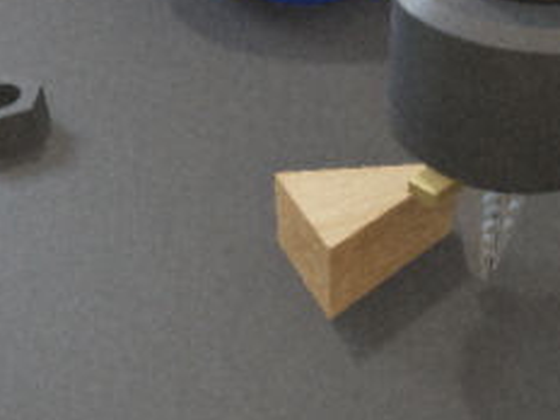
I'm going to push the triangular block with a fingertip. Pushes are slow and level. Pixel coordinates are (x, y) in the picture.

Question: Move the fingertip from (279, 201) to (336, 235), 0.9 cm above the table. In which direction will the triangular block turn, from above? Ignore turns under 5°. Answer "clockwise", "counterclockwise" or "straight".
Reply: counterclockwise
